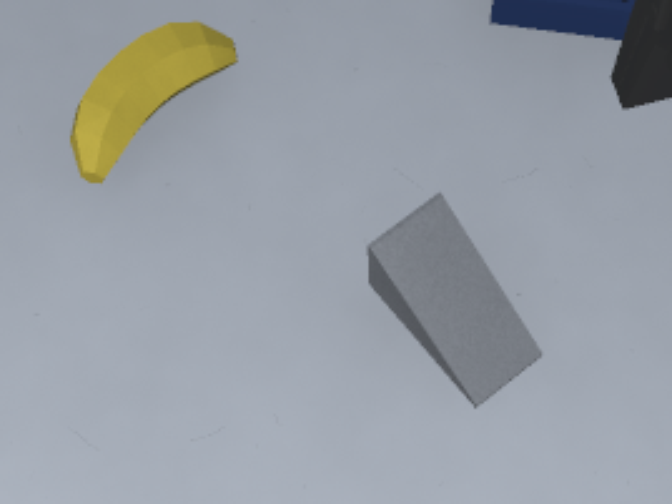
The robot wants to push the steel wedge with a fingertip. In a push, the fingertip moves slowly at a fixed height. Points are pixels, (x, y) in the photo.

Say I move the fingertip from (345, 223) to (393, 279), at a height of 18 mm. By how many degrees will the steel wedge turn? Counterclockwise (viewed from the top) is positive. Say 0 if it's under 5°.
14
